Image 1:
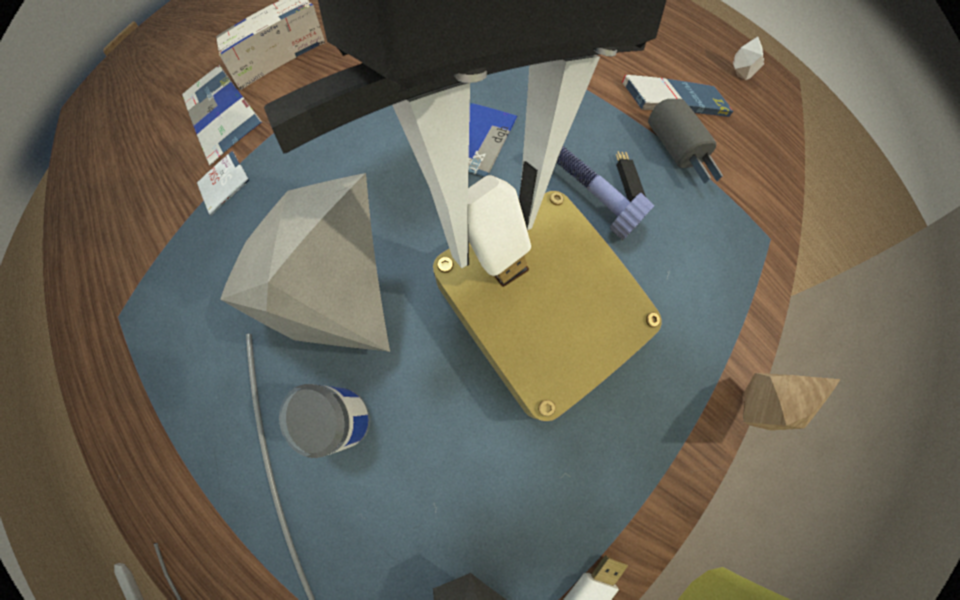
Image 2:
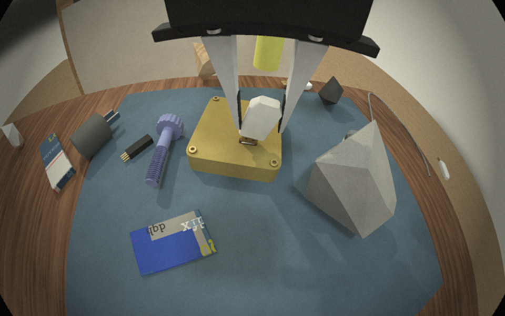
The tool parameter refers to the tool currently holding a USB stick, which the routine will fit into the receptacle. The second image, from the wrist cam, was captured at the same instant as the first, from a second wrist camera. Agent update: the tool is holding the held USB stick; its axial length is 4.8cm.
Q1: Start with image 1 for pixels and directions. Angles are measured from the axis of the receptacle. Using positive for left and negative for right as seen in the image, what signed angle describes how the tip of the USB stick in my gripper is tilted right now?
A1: -19°
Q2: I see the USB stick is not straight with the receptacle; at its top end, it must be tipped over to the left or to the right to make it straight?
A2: It must be tipped to the right.
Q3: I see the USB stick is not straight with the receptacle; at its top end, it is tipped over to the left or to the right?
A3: It is tipped to the left.
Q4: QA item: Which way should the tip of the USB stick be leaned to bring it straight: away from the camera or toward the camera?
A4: The tip should be leaned 2° away from the camera.
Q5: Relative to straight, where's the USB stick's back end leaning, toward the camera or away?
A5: It's leaning away from the camera.
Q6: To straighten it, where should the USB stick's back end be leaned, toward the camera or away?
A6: It should be leaned toward the camera.
